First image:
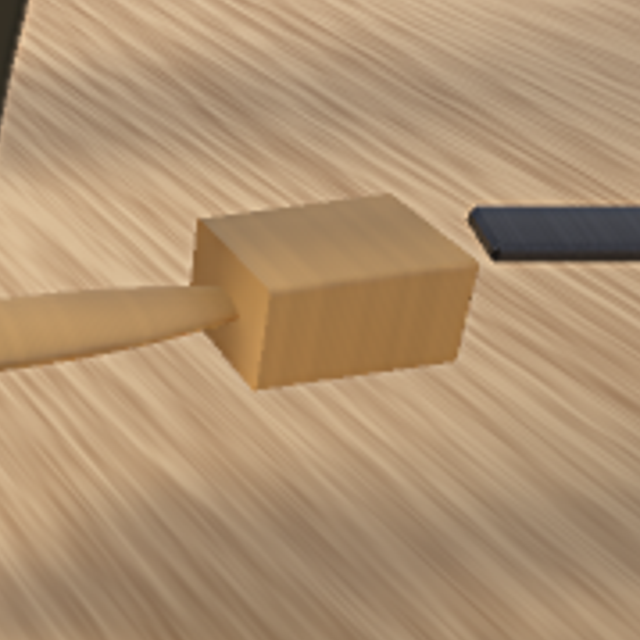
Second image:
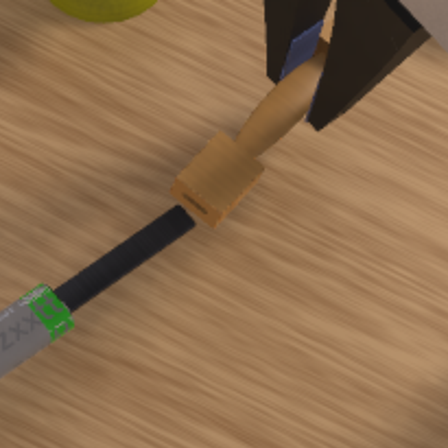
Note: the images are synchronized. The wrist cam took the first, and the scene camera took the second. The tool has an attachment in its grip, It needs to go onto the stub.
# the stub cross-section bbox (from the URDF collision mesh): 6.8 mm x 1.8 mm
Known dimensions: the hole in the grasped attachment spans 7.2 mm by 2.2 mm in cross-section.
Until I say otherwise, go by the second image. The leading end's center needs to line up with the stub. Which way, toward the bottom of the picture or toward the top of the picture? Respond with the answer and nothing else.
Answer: Down

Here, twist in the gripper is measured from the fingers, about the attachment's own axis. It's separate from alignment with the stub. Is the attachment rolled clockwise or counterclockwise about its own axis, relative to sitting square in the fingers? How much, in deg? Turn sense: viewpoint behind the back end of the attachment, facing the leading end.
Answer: 4.7° counterclockwise

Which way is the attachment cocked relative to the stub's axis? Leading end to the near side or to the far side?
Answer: Near side

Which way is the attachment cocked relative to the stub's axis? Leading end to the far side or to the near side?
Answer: Near side

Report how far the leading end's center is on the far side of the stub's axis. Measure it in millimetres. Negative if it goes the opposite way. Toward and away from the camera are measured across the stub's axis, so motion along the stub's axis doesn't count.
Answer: 3.0

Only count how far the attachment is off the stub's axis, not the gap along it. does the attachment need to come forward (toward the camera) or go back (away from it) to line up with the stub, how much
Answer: forward, 3.0 mm

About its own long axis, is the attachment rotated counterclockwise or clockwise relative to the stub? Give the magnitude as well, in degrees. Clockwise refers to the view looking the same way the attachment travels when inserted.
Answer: 4.9° counterclockwise

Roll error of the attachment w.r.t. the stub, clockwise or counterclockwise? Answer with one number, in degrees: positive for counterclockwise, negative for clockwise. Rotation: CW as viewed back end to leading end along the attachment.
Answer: 4.9

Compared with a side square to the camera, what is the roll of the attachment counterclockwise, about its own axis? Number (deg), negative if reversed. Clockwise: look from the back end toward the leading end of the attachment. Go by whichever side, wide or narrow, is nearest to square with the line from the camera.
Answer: -7.5

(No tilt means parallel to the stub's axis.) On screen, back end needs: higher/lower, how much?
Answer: Lower, 11.5°

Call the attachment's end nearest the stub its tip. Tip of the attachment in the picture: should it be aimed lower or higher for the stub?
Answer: higher
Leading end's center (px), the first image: [423, 275]
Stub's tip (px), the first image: [479, 234]
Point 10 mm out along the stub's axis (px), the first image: [348, 234]
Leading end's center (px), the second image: [195, 203]
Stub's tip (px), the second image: [187, 214]
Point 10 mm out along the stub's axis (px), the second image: [221, 190]
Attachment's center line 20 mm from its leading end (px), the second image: [248, 145]
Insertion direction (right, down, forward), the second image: [-0.80, 0.57, -0.18]
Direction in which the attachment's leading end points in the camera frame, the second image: [-0.65, 0.72, -0.24]
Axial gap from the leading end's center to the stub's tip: 4.1 mm
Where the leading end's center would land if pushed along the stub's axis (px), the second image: [181, 213]
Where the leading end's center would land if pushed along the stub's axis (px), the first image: [477, 274]
